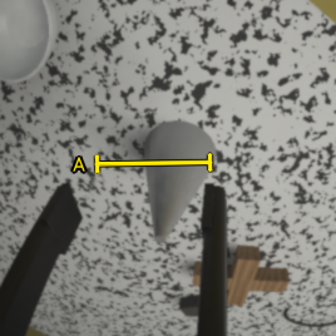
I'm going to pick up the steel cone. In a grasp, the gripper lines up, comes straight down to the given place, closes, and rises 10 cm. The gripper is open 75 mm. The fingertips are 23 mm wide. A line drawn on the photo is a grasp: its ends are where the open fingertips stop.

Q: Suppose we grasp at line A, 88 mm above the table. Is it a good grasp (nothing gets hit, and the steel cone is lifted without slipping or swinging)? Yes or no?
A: No
